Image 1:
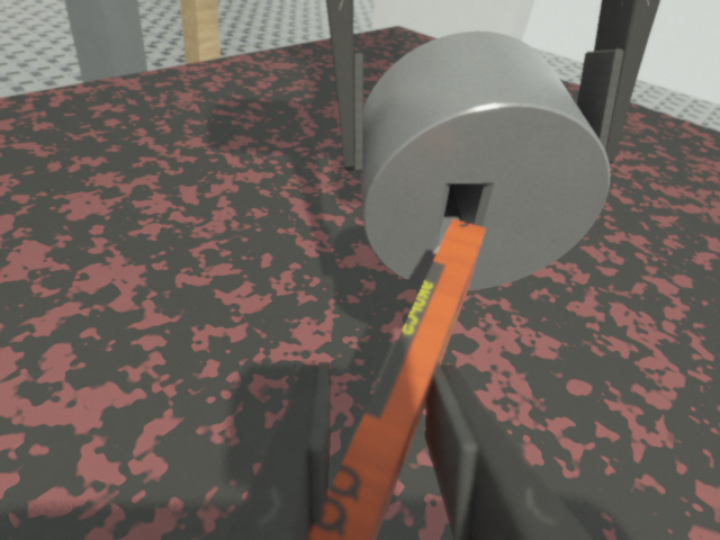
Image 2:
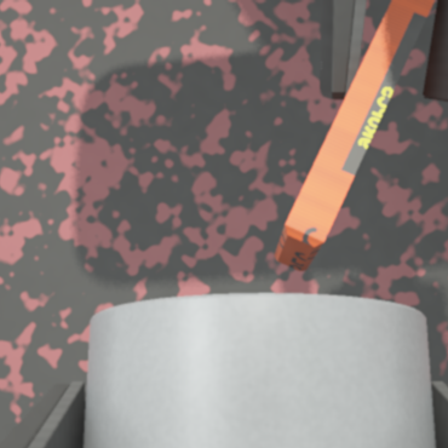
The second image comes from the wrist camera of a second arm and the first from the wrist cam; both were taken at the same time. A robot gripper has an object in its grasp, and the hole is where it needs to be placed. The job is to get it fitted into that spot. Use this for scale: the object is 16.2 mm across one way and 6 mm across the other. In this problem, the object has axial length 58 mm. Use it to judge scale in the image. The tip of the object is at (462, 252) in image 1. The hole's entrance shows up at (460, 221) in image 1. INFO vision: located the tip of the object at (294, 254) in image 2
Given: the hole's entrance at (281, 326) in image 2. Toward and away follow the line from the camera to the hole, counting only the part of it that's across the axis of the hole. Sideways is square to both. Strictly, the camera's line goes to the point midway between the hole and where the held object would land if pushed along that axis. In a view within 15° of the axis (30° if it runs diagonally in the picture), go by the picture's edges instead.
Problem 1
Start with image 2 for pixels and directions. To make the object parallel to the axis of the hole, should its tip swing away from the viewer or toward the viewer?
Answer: away
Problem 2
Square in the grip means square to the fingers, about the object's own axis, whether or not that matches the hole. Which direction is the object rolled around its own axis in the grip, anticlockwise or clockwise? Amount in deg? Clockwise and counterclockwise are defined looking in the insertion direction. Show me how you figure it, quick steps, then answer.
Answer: Across its tip, its midline runs from (282, 249) to (306, 260)
Square in the fingers, that would run from (282, 249) to (306, 260)
So it's rolled about 0°
Answer: 0°
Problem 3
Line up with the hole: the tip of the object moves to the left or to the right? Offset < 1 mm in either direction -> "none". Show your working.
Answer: Tip at (294, 254), hole at (281, 326)
Gap along the axis ≈ 11.0 mm
Pushed straight in, it lands at (296, 324)
Its miss has a component of 14.9 px to the right
Scale that way ≈ 6.5 px/mm
Offset = 14.9 / 6.5 = 2.3 mm
Answer: left
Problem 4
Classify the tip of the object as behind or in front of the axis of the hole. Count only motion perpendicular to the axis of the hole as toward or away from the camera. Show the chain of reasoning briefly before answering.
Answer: Image 2: tip at (294, 254), hole at (281, 326)
Image 1: tip at (462, 252), hole at (460, 221)
Let g be the gap along the axis, d the offset away from image 2's camera, and s the offset to the right in image 2
s ≈ 2.3 mm
In image 2 it looks 11.2 mm out along the axis: 0.99 g - 0.14 d = 11.2
In image 1 it looks 5.7 mm out along the axis: 0.69 g + 0.64 d - 0.33 s = 5.7
Solving: g = 11.1 mm, d = -1.8 mm
Answer: in front
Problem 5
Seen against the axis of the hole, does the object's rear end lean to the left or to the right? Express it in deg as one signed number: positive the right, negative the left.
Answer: 25
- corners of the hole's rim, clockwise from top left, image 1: (451, 189), (486, 188), (469, 250), (438, 250)
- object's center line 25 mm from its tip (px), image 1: (420, 355)
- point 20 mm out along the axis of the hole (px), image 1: (480, 295)
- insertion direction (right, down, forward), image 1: [-0.02, -0.74, 0.67]
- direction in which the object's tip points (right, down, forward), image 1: [0.41, -0.68, 0.60]
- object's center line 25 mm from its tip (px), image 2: (355, 123)
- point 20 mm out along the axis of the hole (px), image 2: (278, 205)
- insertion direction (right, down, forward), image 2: [0.00, 0.98, -0.19]
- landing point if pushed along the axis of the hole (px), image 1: (452, 213)
